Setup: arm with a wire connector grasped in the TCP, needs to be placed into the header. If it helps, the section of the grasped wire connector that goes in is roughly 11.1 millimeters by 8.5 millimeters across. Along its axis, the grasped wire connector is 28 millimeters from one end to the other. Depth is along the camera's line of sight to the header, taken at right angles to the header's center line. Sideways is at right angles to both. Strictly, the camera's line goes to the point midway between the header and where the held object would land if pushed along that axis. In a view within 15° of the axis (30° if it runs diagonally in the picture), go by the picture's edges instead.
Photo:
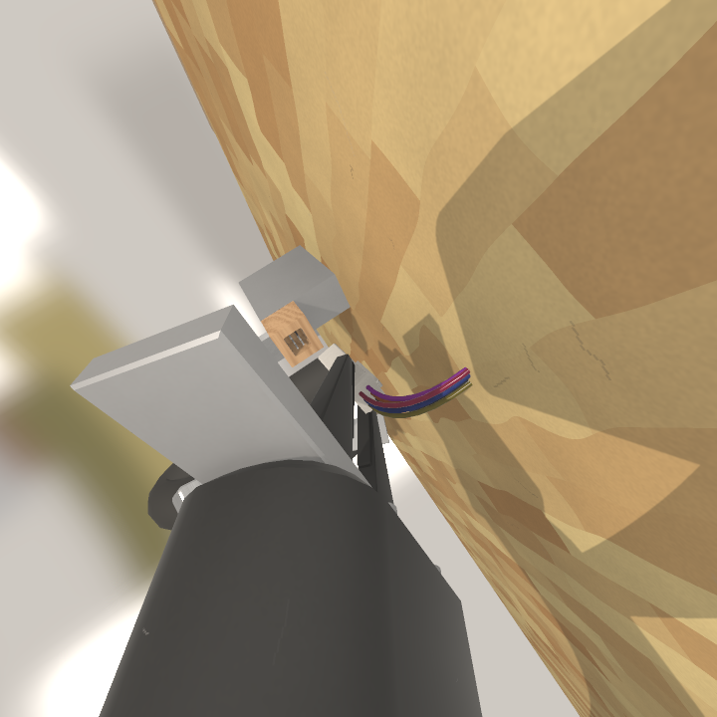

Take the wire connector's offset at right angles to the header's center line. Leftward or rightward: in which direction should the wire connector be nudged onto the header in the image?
Leftward
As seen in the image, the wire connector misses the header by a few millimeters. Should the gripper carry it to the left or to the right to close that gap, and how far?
To the left, 7.5 mm
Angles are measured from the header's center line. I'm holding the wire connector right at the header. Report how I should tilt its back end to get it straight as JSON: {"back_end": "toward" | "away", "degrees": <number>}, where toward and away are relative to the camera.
{"back_end": "away", "degrees": 6}
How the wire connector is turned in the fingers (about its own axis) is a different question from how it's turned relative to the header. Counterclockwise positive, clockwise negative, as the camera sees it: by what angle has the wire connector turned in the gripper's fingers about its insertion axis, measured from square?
7°
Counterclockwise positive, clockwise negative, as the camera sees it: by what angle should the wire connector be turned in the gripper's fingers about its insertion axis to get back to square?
-7°
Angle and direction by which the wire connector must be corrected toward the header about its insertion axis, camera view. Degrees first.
7° clockwise
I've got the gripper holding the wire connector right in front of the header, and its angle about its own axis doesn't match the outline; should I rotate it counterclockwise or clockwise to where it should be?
Rotate it 7° clockwise.
